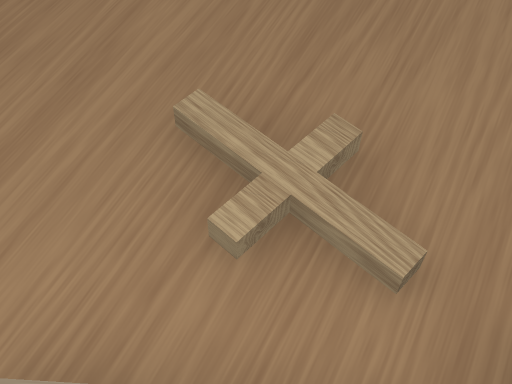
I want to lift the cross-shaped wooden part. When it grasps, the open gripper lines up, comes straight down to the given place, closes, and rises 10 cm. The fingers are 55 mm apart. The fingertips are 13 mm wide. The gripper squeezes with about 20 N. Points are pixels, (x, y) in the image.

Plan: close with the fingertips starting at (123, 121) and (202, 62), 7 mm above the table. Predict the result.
The fingers miss it, and close on air.
